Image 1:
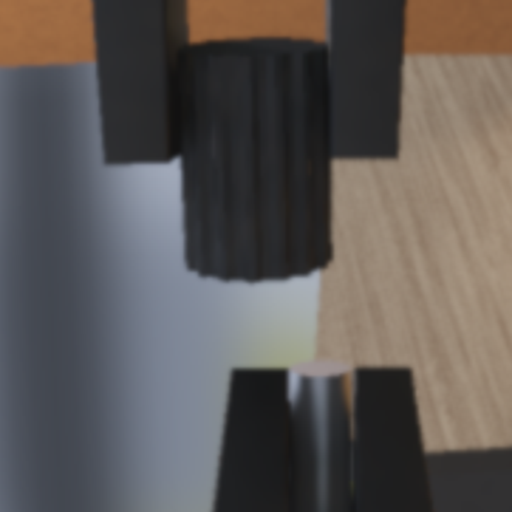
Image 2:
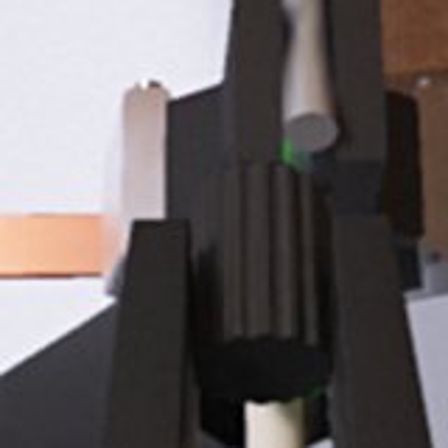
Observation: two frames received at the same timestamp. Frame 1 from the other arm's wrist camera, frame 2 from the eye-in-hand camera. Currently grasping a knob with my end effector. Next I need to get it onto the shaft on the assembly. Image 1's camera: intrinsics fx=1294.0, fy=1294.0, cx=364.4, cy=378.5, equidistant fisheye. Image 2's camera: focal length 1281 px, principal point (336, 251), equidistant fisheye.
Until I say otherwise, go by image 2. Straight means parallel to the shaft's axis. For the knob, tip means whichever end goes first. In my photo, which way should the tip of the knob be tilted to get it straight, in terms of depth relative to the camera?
Away from the camera
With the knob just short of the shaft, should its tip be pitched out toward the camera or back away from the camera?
Back away from the camera
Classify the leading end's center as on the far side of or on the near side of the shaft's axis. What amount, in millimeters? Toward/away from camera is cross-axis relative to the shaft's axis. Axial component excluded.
0.0 mm
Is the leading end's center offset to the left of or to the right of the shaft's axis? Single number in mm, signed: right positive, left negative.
-6.1
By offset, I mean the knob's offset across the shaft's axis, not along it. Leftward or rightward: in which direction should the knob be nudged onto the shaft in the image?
Rightward
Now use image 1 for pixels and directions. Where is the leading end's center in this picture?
(258, 260)
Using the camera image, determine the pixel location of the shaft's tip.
(319, 368)
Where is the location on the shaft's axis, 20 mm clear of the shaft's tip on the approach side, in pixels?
(317, 175)
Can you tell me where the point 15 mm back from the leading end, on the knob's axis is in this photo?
(254, 115)
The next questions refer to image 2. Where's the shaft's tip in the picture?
(310, 132)
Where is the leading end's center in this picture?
(260, 202)
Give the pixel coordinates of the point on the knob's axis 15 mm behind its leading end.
(262, 315)
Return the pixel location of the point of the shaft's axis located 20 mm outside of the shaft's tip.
(317, 257)
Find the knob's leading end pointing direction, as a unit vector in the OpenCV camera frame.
[-0.04, -0.82, 0.58]
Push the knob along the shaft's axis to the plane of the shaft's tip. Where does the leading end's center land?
(259, 134)
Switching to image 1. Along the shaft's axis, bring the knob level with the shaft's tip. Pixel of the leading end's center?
(261, 369)
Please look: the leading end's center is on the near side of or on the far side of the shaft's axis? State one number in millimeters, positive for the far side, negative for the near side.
-0.1
